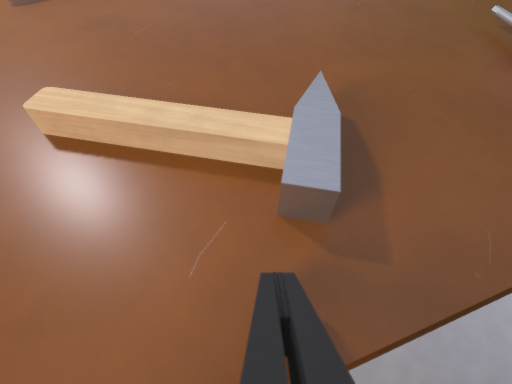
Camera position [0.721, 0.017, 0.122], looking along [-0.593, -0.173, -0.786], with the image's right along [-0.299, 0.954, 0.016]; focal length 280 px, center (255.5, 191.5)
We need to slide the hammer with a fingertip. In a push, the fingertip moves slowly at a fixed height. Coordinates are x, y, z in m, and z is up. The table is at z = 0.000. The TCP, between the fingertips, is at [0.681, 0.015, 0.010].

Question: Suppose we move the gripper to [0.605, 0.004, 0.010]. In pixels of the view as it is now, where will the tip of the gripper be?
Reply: [291, 155]

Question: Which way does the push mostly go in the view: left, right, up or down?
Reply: up

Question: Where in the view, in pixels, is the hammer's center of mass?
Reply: [295, 144]

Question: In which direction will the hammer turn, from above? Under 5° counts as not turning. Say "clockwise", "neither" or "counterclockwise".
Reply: neither

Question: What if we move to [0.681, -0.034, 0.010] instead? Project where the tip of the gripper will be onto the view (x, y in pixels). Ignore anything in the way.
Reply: [165, 254]
